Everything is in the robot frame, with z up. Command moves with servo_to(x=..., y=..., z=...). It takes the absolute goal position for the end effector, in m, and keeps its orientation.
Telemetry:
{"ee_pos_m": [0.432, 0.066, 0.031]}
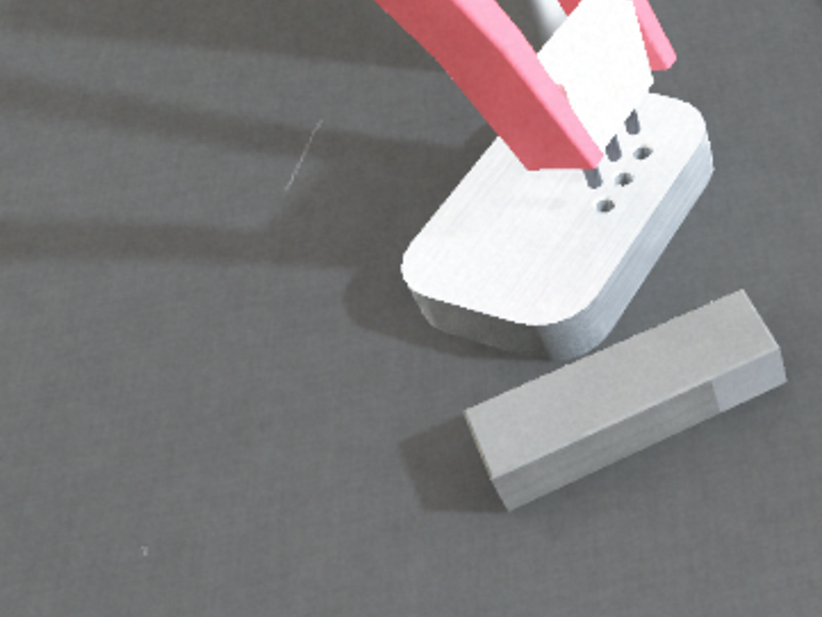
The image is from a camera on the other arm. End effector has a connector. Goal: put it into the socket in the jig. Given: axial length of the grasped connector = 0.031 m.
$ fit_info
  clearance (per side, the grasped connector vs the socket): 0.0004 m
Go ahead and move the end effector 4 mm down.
servo_to(x=0.432, y=0.066, z=0.027)
